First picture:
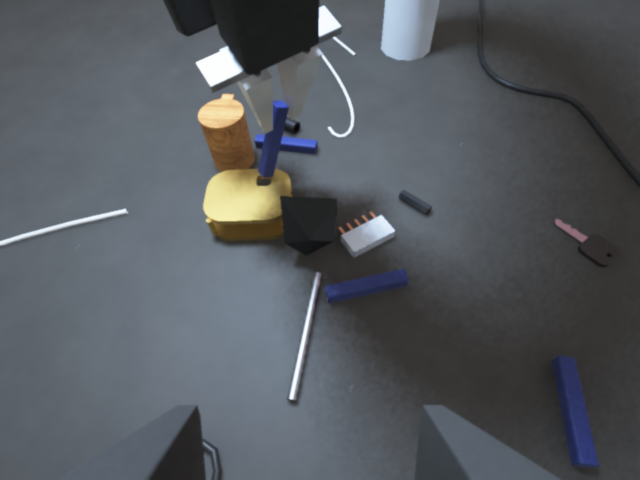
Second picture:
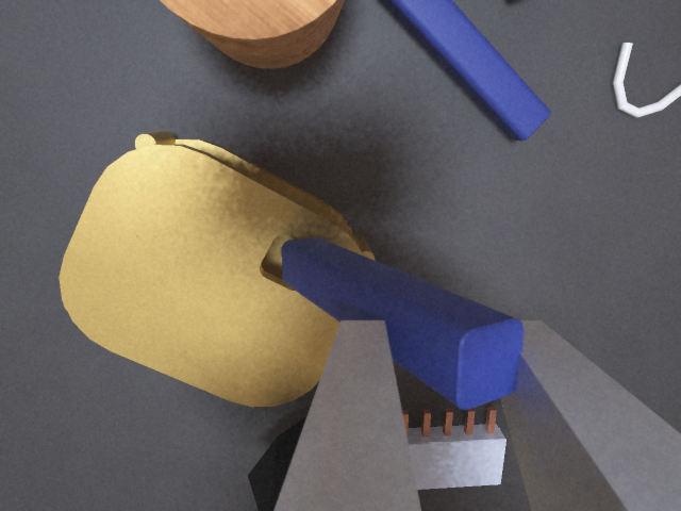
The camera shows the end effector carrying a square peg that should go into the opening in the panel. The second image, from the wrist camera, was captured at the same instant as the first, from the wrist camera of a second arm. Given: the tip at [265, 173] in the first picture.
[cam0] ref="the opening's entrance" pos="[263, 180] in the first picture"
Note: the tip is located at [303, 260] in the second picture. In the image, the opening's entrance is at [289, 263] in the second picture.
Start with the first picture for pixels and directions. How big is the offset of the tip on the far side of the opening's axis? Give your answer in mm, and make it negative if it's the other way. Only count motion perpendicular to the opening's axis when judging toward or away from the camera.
+3.0
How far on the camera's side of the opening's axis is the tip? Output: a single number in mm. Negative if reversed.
-3.0
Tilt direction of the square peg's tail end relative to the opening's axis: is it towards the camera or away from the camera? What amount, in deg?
10 degrees away
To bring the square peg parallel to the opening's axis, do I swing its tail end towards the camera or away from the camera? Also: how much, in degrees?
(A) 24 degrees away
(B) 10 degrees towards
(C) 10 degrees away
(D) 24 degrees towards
B
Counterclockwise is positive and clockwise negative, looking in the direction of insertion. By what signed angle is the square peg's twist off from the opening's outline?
+30°
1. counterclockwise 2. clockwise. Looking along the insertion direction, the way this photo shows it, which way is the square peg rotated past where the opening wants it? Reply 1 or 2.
1
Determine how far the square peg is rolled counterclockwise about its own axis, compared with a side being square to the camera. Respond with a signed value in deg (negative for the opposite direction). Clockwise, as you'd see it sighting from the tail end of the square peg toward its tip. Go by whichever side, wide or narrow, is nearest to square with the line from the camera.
+32
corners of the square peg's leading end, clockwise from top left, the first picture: [256, 170], [268, 169], [274, 176], [262, 178]
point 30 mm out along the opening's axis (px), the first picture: [257, 154]
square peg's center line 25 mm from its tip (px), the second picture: [351, 287]
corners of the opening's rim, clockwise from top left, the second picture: [278, 230], [322, 253], [299, 294], [255, 273]
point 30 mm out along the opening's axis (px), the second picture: [286, 309]
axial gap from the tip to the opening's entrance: 4.6 mm
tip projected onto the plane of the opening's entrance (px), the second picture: [302, 255]
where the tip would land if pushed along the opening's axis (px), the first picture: [266, 177]
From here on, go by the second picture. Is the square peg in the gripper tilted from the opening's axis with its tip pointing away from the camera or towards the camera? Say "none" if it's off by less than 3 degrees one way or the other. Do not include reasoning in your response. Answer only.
away
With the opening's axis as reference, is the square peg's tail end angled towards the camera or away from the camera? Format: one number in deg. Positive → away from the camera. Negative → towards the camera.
-4
